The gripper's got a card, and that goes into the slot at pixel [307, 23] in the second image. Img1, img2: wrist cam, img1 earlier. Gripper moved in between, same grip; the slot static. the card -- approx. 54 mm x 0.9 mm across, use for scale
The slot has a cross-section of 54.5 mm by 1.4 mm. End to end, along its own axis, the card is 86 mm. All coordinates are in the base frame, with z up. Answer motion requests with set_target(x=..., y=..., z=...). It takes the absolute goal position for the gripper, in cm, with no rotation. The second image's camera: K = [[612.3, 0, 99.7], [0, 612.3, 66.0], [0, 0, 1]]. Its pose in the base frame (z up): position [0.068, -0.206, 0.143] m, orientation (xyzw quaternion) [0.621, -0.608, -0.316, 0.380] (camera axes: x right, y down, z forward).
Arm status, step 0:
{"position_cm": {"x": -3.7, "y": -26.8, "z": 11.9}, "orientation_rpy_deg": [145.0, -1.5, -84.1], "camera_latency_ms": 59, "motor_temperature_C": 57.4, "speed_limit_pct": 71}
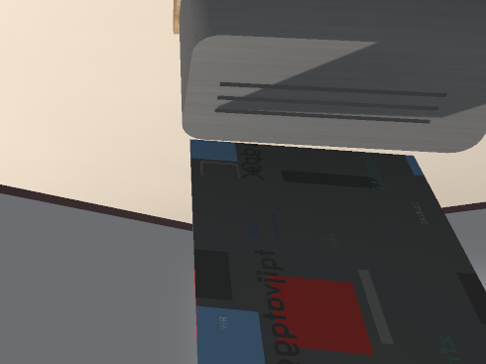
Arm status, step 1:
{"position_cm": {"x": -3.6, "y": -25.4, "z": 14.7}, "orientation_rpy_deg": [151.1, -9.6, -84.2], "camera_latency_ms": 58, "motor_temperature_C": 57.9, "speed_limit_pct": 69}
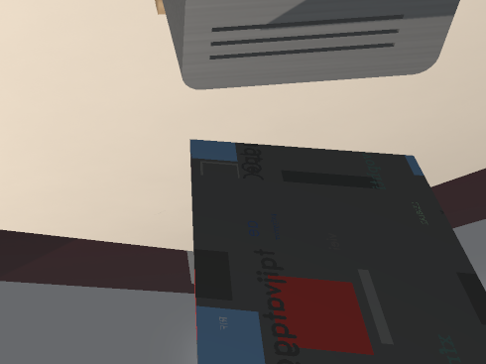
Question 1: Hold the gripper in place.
set_target(x=-3.6, y=-25.4, z=14.7)

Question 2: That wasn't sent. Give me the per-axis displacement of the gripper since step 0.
{"x": 0.1, "y": 1.4, "z": 2.8}

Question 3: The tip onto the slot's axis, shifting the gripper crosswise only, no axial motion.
set_target(x=-2.4, y=-26.5, z=14.3)
